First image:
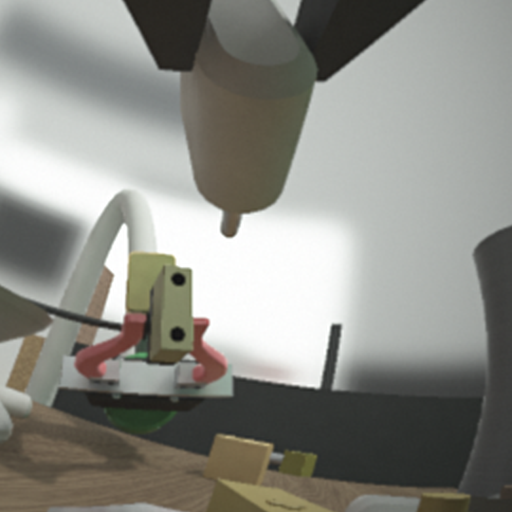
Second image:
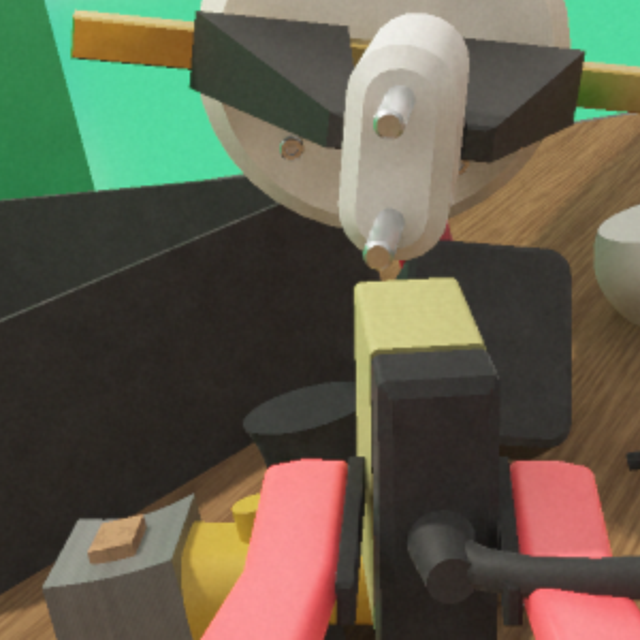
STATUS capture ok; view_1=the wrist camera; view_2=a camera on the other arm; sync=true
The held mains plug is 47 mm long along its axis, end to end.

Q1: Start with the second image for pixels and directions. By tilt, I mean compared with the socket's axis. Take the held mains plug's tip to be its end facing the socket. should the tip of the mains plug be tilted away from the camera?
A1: yes
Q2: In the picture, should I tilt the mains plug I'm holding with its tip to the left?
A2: No
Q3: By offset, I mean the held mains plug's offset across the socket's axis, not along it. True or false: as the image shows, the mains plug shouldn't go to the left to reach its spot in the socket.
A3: False
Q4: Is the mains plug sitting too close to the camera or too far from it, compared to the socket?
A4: Too close
